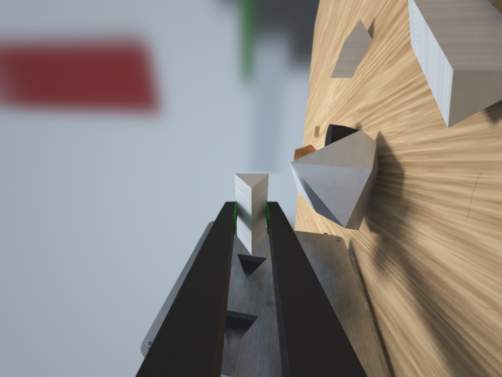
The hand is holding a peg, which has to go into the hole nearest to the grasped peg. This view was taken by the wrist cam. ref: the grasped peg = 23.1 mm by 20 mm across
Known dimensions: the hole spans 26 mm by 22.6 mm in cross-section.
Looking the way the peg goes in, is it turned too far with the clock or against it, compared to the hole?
Against it

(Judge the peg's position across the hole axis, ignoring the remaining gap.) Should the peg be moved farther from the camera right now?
No

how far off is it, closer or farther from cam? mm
farther, 4 mm
